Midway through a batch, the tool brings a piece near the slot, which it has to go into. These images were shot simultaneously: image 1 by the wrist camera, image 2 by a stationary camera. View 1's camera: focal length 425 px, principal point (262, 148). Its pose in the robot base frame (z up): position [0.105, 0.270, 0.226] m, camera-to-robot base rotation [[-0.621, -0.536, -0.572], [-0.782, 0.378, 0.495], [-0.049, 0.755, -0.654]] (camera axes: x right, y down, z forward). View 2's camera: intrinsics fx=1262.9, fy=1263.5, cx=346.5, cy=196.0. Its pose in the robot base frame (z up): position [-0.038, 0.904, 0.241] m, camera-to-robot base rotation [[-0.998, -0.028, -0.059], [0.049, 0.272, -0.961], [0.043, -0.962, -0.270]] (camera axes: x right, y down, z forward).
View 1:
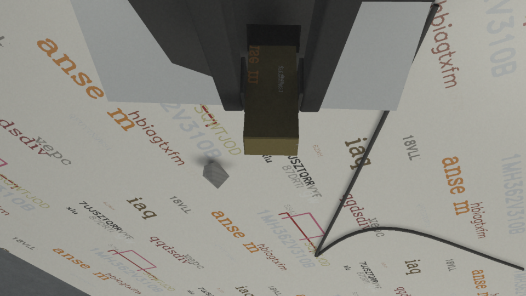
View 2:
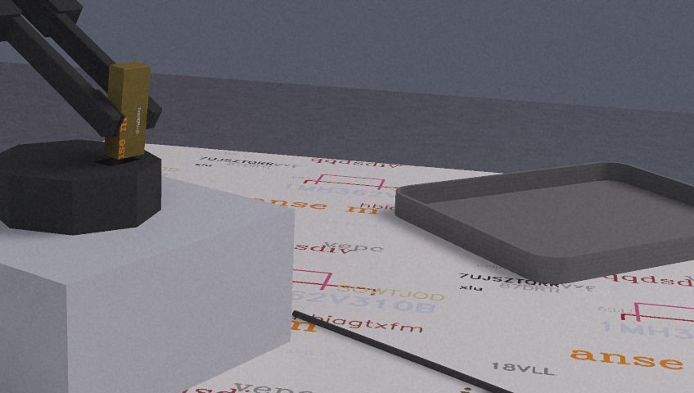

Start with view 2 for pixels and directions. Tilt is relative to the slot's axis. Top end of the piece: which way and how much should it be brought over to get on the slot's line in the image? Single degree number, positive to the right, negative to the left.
-4°
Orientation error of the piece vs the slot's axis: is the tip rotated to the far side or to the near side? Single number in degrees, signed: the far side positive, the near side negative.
2
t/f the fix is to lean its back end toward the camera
false
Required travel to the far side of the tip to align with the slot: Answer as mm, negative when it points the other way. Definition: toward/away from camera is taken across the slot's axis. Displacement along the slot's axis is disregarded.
3.4
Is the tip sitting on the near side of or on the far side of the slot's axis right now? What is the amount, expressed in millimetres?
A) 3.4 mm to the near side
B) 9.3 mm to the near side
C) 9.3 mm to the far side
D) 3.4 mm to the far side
A
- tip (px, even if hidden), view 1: (272, 54)
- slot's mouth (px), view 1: (273, 38)
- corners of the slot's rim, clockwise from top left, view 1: (246, 23), (301, 25), (299, 52), (247, 51)
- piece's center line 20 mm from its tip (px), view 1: (271, 94)
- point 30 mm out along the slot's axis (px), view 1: (270, 93)
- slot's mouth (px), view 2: (117, 160)
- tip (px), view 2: (123, 155)
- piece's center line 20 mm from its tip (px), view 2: (126, 113)
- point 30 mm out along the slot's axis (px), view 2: (116, 97)
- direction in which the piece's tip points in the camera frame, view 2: [-0.12, 0.95, 0.29]
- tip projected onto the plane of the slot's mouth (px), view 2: (124, 162)
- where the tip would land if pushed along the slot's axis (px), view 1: (272, 49)
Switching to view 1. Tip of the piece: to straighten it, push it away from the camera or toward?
Away
